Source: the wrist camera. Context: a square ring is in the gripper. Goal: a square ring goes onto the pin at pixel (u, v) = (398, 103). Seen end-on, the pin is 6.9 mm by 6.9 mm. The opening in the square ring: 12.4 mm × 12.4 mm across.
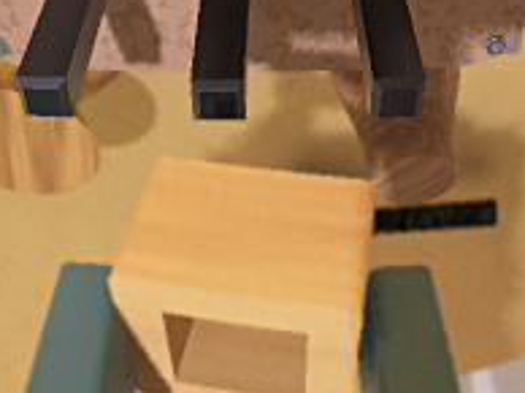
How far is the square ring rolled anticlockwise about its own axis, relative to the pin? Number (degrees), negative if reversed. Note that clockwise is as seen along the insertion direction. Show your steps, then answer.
Across its leading end, its midline runs from [165, 223] to [368, 249]
Matched to the pin, that would run from [165, 223] to [369, 249]
So it's rolled about 0°
Answer: 0
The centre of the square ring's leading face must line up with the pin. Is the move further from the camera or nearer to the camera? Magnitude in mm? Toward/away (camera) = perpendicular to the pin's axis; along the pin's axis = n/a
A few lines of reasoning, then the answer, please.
Leading end at [265, 238], pin at [398, 103]
Gap along the axis ≈ 25.1 mm
Pushed straight on, it lands at [265, 81]
Its miss has a component of 35.9 px nearer to the camera
Scale that way ≈ 5.97 px/mm
Offset = 35.9 / 5.97 = 6.0 mm
Answer: Further, 6.0 mm
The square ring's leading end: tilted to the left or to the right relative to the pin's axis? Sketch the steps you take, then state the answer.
Leading end at [265, 238]
10 mm back along its center line: [247, 317]
If it were straight, that would be at [265, 318]
The difference has a component of 18.6 px to the left
At about 10.8 px/mm, that's 18.6 / 10.8 = 1.7 mm
Its back end leans asin(1.7 / 10) = 10° that way, so its leading end points to the right
Answer: Right
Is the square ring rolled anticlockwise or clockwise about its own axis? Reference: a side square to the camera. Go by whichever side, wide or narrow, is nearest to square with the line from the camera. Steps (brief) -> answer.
Across its leading end, its midline runs from [165, 223] to [368, 249]
Square to the camera, that would run from [165, 213] to [366, 258]
So it's rolled about 9° anticlockwise
Answer: Anticlockwise
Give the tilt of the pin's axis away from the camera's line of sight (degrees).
42°
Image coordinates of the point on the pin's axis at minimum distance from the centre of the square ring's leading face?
[427, 256]
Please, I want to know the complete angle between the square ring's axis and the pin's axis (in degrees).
10°
